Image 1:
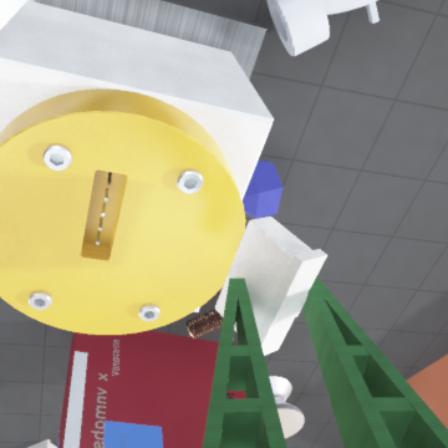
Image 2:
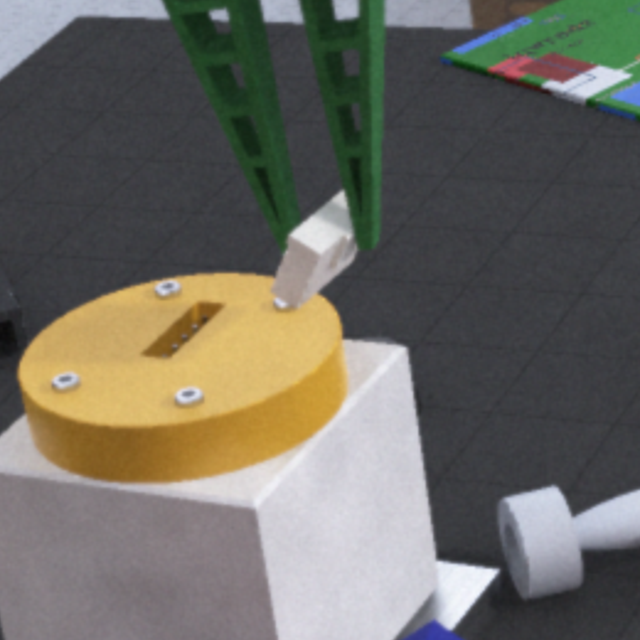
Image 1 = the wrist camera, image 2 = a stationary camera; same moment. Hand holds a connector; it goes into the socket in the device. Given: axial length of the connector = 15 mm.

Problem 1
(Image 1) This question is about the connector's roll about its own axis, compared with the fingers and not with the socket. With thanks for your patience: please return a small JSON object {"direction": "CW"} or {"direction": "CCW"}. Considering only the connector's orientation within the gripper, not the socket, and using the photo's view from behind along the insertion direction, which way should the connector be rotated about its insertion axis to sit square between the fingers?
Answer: {"direction": "CCW"}

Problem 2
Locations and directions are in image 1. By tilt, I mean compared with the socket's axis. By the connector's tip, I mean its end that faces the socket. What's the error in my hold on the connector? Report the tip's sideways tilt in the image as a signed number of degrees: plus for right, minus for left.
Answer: -28°

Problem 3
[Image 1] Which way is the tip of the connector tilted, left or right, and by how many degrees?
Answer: Left, 28 degrees

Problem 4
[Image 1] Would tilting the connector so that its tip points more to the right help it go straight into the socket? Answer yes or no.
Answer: yes

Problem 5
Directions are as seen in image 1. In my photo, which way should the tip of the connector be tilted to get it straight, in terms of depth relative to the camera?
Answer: Away from the camera

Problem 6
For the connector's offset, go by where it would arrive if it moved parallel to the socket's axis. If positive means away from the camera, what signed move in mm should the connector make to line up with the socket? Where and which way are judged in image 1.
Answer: -6.8 mm

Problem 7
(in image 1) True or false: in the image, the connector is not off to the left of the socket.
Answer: True
